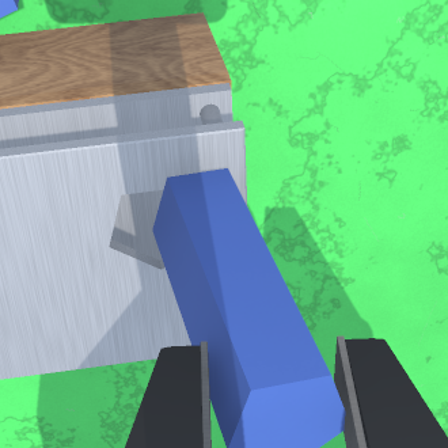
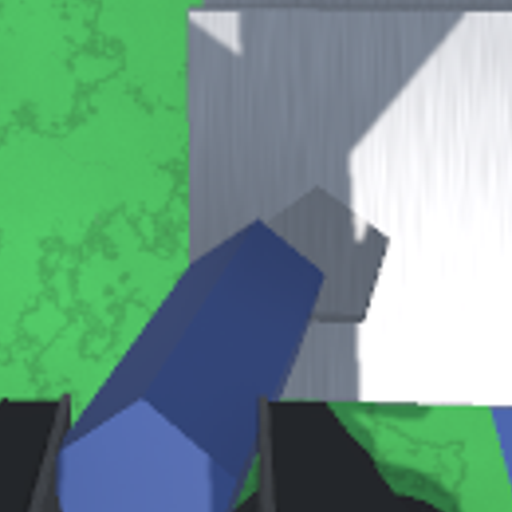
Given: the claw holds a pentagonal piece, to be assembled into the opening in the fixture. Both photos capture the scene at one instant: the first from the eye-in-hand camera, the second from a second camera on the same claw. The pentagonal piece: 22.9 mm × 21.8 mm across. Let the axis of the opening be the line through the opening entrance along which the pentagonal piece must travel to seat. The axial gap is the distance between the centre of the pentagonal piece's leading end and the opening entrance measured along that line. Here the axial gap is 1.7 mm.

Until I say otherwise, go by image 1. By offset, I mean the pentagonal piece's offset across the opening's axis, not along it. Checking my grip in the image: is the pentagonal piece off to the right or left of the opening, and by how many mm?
Right, 11 mm
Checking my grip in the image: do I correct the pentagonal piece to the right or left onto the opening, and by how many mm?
Left, 11 mm
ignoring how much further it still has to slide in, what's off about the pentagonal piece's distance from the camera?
it's too close
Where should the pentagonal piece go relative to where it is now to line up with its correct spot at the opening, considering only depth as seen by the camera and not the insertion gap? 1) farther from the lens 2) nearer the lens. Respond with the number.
1
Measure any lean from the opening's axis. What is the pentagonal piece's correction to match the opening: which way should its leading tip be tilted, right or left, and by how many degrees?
Right, 5 degrees
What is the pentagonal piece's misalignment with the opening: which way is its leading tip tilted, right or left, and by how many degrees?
Left, 5 degrees
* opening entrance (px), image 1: (157, 227)
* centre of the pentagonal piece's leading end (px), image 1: (199, 209)
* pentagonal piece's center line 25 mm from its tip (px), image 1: (225, 270)
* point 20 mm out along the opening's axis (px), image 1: (165, 277)
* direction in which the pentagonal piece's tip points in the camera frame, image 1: [-0.22, -0.62, 0.75]
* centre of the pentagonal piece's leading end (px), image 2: (257, 291)
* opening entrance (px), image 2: (318, 260)
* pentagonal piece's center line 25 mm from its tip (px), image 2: (225, 348)
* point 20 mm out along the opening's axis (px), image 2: (311, 302)
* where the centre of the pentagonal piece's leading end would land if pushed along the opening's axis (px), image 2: (258, 287)
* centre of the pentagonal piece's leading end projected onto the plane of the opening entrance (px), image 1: (198, 205)
